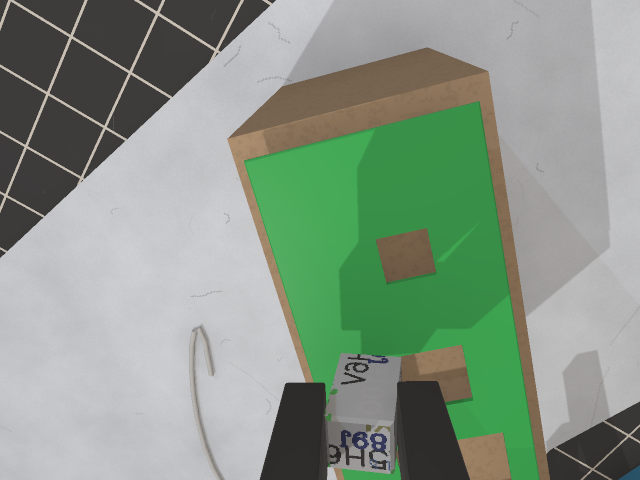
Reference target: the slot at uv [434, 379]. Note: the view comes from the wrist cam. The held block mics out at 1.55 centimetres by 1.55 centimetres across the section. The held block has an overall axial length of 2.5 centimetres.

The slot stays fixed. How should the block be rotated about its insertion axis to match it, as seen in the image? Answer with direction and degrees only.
counterclockwise 12 degrees

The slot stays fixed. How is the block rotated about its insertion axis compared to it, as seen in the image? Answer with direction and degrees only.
clockwise 12 degrees

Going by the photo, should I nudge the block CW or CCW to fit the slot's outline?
Nudge it 12° CCW.

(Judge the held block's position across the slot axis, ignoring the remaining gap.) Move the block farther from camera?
Yes

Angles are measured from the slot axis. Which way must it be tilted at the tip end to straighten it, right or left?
left

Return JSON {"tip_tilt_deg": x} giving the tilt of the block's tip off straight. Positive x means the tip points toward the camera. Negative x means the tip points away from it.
{"tip_tilt_deg": 2}

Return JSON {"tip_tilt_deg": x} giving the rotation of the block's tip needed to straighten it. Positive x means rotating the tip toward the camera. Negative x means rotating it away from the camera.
{"tip_tilt_deg": -2}

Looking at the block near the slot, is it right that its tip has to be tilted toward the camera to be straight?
No

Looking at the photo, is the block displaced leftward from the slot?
Yes

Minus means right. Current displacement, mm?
16.8 mm

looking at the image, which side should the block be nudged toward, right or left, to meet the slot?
right
